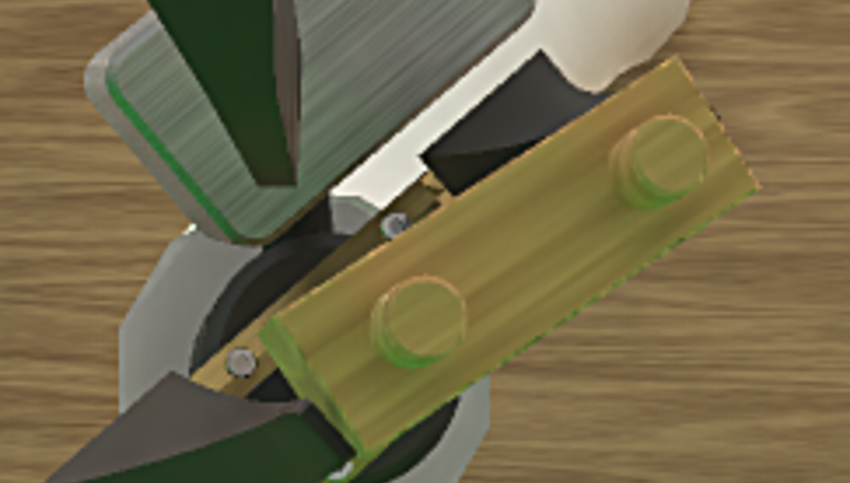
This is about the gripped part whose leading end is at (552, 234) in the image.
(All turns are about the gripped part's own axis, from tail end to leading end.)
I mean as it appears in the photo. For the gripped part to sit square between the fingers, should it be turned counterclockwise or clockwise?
counterclockwise
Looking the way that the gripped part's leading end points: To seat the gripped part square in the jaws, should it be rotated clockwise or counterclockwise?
clockwise
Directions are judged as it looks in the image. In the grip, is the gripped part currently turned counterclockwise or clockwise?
clockwise
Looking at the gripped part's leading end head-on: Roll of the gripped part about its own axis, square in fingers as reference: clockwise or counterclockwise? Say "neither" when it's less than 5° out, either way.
clockwise
